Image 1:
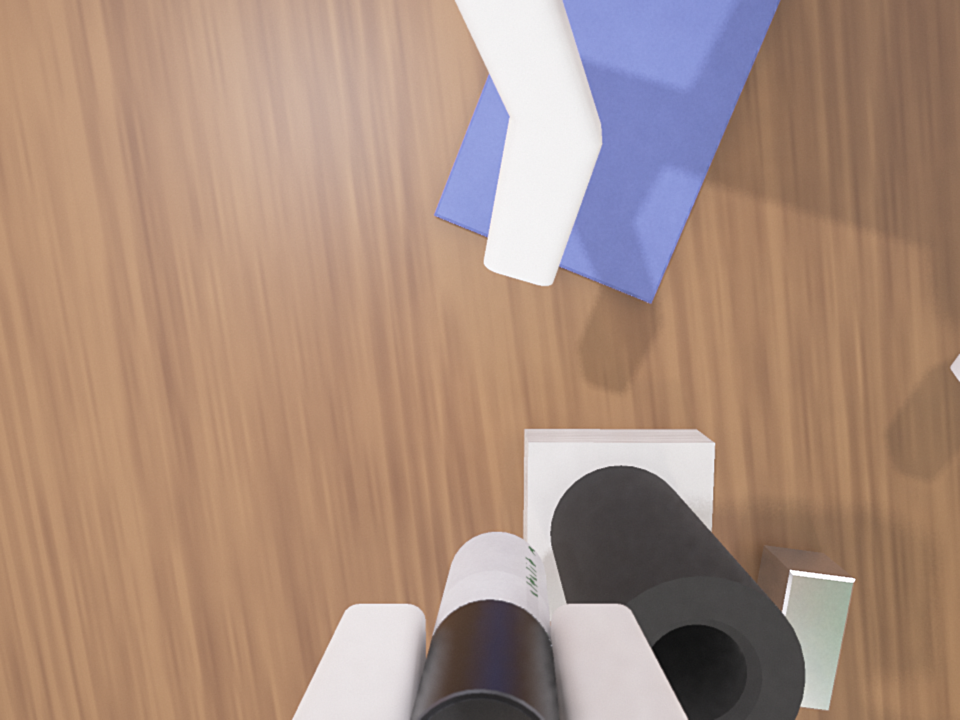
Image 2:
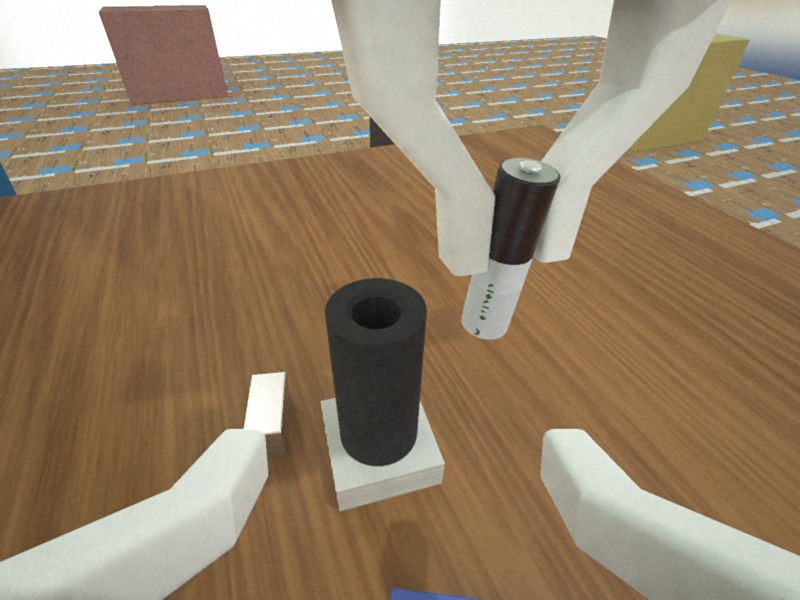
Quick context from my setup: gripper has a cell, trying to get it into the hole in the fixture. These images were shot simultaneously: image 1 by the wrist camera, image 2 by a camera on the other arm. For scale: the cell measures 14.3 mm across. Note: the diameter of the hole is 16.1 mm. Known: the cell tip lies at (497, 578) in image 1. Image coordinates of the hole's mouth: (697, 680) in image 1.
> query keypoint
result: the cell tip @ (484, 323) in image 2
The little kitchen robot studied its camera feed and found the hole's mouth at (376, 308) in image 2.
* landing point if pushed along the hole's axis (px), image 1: (497, 577)
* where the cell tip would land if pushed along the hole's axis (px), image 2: (483, 324)
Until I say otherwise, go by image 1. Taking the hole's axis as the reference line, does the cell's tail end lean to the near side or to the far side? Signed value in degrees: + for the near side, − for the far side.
4
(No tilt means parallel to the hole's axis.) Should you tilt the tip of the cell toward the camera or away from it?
toward
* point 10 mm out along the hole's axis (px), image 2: (375, 283)
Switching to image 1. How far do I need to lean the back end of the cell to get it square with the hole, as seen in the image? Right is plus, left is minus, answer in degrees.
2°
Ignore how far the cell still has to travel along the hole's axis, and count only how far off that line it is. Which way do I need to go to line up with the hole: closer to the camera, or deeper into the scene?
Deeper into the scene.
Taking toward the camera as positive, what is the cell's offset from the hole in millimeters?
24.9 mm
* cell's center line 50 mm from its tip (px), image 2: (529, 169)
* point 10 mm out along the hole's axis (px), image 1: (717, 716)
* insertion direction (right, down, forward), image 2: [-0.02, 0.77, 0.64]
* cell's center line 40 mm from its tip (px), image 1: (486, 714)
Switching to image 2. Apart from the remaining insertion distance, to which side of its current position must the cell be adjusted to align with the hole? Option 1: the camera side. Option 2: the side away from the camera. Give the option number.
2
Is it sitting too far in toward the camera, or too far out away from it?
Too far in toward the camera
